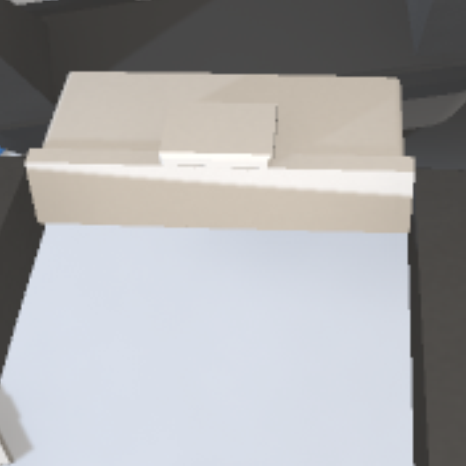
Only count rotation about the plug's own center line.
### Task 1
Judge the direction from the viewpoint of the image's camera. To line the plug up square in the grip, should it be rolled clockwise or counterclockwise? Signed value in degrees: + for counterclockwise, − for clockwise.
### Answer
0.0
